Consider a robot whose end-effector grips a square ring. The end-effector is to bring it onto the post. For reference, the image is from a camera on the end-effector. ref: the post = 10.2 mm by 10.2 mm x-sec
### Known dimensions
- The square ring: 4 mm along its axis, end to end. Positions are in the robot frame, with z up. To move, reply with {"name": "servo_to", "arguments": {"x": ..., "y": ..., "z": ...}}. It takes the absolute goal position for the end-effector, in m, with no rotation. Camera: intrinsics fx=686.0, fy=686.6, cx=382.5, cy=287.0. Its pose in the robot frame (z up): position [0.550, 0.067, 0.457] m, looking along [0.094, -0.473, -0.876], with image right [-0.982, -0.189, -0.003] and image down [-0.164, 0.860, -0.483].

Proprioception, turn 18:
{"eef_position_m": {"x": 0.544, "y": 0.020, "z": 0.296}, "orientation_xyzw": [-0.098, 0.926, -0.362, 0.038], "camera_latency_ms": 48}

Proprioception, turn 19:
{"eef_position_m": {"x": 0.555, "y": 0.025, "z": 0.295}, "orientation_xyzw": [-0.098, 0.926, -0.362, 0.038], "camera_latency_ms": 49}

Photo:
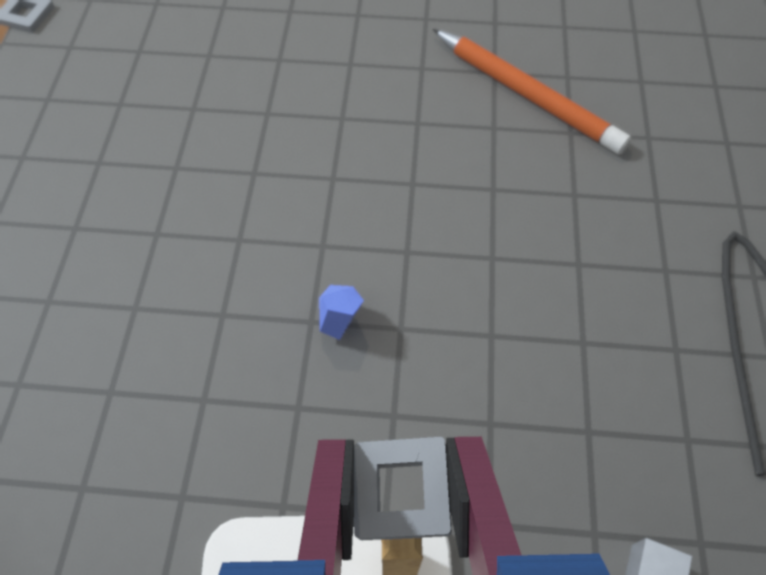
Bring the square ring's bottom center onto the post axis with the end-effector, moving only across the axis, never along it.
{"name": "servo_to", "arguments": {"x": 0.554, "y": 0.032, "z": 0.295}}
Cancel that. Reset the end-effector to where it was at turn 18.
{"name": "servo_to", "arguments": {"x": 0.544, "y": 0.020, "z": 0.296}}
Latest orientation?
[-0.098, 0.926, -0.362, 0.038]
